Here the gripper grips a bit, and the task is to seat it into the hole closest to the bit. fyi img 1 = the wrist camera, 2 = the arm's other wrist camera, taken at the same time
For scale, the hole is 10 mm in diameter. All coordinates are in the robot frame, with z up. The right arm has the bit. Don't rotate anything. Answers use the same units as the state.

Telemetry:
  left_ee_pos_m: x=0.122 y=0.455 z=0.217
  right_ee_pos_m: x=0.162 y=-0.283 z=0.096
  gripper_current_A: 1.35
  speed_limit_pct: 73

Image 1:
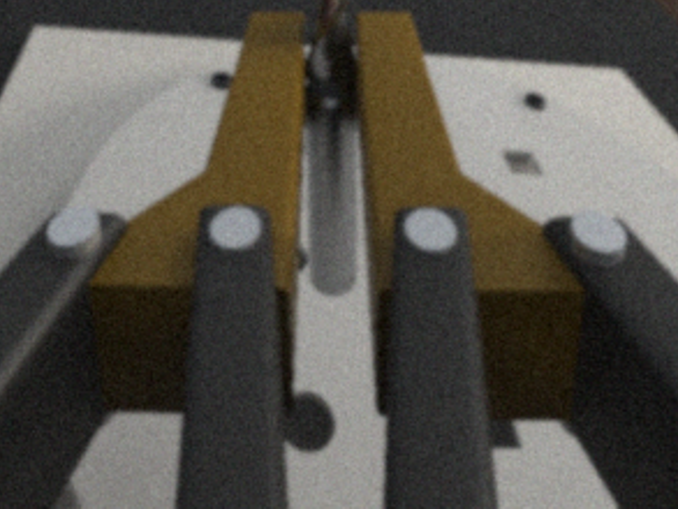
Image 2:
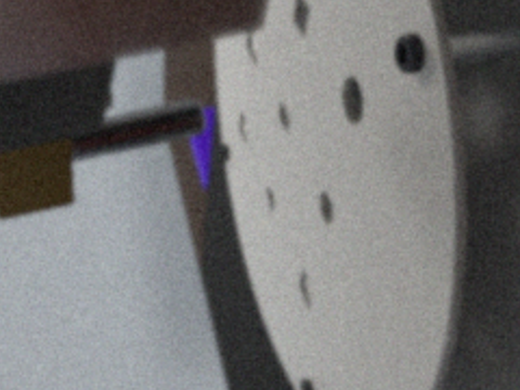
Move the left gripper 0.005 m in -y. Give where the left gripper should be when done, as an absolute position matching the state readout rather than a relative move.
x=0.122 y=0.450 z=0.217
